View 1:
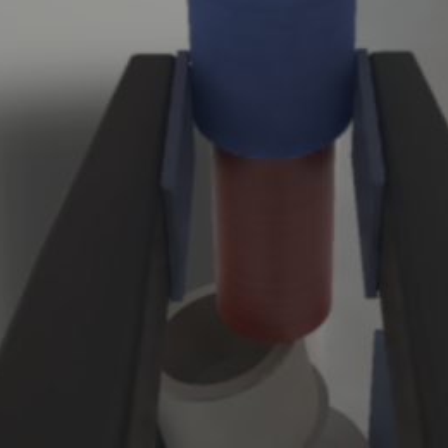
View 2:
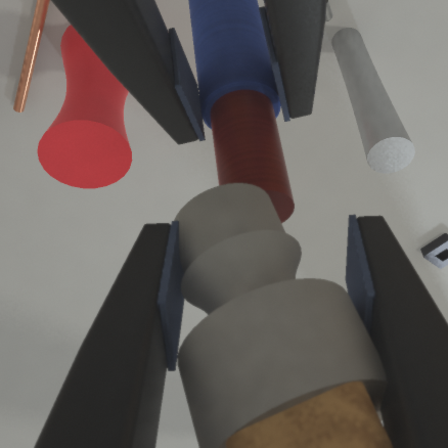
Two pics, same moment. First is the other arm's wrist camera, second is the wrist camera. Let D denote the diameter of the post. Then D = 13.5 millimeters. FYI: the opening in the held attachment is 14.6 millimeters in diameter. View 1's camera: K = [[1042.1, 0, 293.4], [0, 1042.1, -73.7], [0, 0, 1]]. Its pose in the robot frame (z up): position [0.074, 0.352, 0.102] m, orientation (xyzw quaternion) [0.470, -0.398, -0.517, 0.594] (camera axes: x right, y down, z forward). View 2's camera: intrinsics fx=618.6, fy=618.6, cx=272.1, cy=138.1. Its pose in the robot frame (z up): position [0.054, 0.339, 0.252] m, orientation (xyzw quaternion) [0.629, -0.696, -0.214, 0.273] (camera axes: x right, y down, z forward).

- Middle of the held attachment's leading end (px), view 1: [218, 335]
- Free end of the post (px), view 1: [274, 298]
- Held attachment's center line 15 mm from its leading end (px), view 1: [246, 433]
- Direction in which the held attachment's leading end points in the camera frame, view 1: [-0.20, -0.91, -0.35]
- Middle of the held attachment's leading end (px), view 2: [222, 218]
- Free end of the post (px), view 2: [258, 211]
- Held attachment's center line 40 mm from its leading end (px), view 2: [306, 438]
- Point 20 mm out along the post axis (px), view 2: [276, 312]
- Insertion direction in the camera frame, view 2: [-0.16, -0.76, 0.64]
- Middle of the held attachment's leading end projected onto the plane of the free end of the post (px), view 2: [221, 209]
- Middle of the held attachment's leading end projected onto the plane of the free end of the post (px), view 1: [217, 322]
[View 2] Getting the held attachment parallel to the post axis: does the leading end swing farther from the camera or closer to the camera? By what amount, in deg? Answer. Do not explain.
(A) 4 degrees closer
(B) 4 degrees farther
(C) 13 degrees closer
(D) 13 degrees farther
A
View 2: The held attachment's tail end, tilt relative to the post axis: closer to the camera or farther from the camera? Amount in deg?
Closer, 4 degrees
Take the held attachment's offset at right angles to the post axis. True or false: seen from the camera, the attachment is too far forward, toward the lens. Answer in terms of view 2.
True
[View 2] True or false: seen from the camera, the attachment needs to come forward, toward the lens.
False
